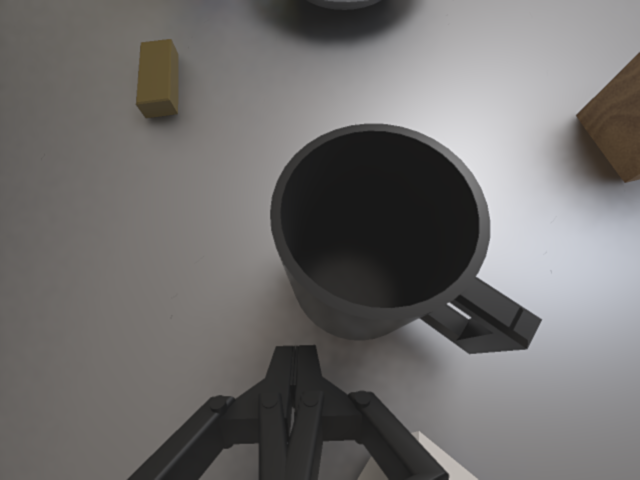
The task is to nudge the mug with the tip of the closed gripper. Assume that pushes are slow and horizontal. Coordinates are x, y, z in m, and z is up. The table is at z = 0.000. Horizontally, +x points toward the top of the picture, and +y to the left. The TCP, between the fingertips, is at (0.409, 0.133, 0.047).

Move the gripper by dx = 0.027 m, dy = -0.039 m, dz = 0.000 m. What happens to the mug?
It slides, and turns counterclockwise by about 25° (seen from above).

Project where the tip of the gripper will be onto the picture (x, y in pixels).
(395, 286)

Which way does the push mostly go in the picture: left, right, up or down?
right

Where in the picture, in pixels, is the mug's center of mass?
(374, 260)

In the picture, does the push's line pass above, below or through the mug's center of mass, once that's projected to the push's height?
Below it

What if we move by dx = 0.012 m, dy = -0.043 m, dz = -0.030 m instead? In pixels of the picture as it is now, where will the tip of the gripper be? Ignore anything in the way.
(392, 332)
